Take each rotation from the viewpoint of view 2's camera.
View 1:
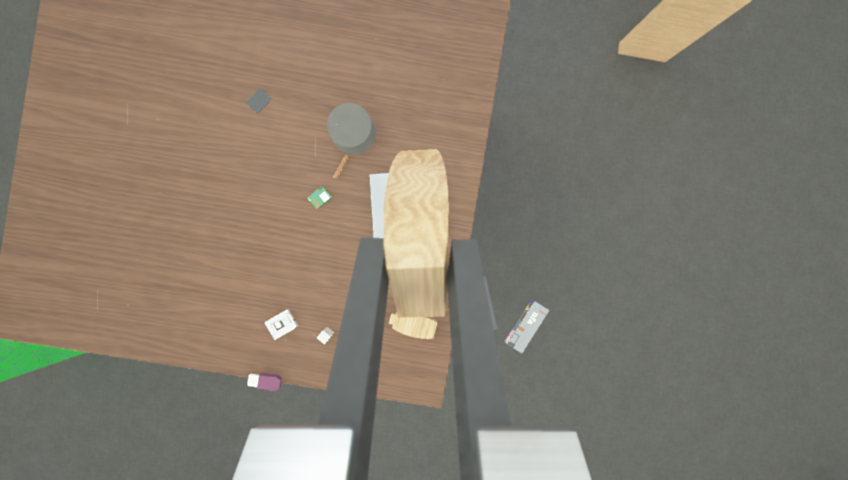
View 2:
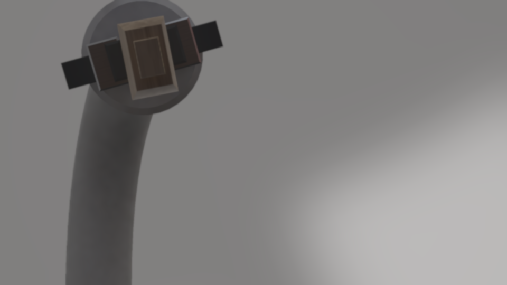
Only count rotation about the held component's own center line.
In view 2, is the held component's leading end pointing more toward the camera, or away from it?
toward

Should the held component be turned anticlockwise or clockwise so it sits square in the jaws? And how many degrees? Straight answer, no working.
4.8° anticlockwise
